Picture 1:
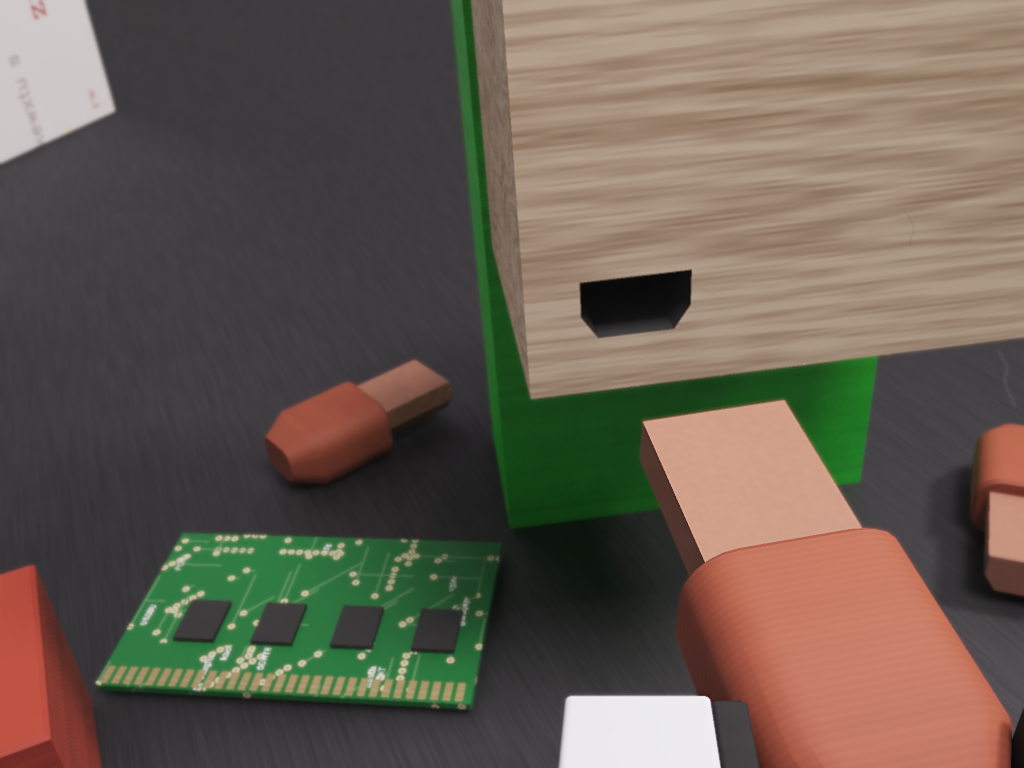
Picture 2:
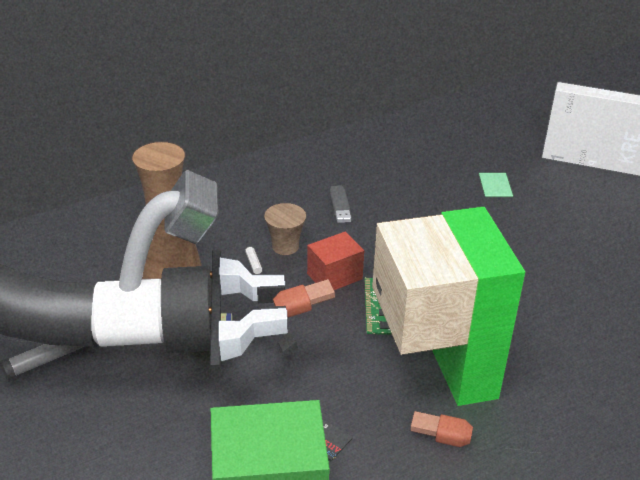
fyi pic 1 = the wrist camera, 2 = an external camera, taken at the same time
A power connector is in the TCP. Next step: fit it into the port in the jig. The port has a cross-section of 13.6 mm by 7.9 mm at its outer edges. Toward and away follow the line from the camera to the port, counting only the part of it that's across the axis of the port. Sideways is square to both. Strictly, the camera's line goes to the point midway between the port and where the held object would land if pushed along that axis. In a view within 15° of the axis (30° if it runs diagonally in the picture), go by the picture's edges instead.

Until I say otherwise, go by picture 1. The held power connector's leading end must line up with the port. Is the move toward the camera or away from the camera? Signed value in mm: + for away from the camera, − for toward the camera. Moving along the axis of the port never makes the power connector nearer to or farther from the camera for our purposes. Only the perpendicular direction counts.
3

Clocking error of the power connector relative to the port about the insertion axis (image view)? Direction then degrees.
CW 2 deg

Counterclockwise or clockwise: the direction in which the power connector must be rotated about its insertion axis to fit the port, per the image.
counterclockwise

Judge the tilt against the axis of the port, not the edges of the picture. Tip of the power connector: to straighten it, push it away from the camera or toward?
Away

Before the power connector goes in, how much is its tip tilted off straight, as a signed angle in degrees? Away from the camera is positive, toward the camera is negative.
-9°

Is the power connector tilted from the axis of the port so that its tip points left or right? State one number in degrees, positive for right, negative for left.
-1

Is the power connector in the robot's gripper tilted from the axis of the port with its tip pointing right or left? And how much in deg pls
Left, 1°

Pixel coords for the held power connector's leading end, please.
(708, 439)

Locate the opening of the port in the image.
(636, 305)

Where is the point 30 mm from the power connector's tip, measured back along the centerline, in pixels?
(852, 724)

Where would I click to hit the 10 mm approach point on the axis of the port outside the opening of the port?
(655, 346)

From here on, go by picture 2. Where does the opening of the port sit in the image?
(378, 287)

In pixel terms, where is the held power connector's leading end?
(332, 289)

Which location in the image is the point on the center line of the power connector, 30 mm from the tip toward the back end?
(290, 302)

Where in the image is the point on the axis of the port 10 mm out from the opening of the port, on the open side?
(364, 289)

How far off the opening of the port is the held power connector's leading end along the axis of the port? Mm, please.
33 mm

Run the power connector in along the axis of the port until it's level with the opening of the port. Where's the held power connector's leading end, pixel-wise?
(378, 283)

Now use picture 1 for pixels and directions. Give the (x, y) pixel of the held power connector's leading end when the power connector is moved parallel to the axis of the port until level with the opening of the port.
(631, 281)
